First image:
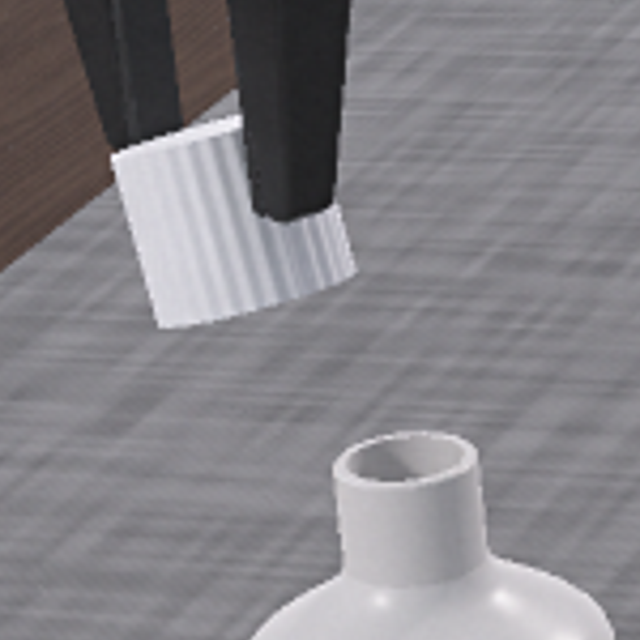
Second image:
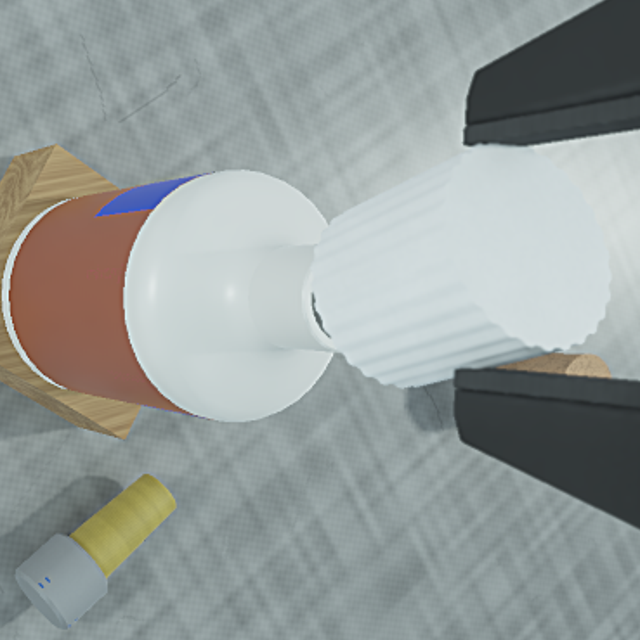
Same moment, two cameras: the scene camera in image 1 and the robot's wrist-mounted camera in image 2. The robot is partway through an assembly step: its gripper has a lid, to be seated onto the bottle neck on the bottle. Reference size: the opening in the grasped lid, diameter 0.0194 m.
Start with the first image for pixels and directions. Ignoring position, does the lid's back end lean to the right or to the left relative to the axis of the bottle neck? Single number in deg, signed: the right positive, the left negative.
-9
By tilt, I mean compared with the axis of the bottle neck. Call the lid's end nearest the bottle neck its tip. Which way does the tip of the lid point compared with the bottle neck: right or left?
Right
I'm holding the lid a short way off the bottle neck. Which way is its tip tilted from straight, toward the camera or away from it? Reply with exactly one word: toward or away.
toward
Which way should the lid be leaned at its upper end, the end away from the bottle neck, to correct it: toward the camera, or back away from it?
Toward the camera
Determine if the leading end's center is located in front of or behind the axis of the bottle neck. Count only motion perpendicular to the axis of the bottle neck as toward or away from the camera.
in front
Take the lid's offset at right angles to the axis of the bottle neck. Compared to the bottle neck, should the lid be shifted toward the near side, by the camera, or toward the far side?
Toward the far side, 8.7 mm.
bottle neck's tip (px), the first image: (404,458)
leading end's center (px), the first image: (257,298)
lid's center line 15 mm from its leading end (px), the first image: (223,175)
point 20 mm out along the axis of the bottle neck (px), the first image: (387,303)
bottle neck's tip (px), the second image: (347,297)
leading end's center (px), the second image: (388,295)
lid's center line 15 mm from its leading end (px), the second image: (486,259)
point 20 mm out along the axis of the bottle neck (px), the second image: (453,299)
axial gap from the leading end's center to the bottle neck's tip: 25.6 mm
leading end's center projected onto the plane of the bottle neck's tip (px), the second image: (257,294)
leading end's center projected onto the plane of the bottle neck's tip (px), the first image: (282,500)
